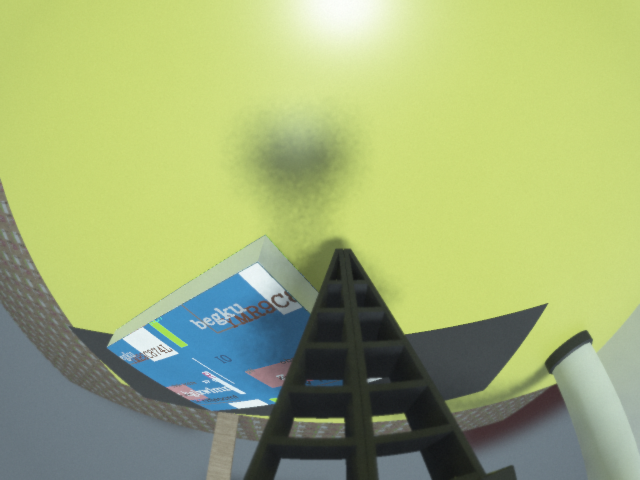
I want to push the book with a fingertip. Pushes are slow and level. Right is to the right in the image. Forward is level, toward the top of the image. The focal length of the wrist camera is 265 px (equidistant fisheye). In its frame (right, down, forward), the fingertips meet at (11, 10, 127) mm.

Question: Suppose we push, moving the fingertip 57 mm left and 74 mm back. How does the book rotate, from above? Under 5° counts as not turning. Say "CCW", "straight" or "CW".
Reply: straight

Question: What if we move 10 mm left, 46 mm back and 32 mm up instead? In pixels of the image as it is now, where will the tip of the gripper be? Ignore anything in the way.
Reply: (321, 367)

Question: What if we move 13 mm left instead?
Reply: (316, 261)

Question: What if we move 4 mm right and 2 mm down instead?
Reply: (350, 258)
